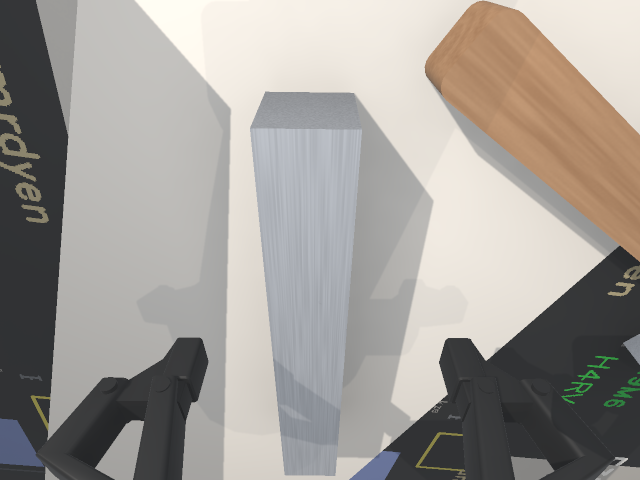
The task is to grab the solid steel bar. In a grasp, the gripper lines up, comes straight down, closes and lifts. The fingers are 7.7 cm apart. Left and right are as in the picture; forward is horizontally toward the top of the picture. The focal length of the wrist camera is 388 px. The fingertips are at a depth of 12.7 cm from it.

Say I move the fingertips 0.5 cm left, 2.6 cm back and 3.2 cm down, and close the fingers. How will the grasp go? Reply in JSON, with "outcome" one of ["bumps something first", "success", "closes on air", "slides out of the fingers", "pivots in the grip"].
{"outcome": "success"}

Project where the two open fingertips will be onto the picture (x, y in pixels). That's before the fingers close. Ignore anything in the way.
[222, 327] and [399, 327]

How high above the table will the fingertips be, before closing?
1.2 cm

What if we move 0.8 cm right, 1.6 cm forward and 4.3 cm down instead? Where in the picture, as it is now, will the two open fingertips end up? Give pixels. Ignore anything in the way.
[246, 233] and [443, 233]

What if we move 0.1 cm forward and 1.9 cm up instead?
[188, 402] and [459, 403]

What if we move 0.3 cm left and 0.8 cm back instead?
[200, 364] and [427, 365]

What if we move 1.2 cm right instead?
[242, 350] and [478, 351]

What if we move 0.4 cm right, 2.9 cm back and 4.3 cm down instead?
[248, 313] and [415, 313]

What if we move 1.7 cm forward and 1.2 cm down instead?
[205, 286] and [442, 286]

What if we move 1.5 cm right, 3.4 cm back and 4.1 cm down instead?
[271, 324] and [438, 324]
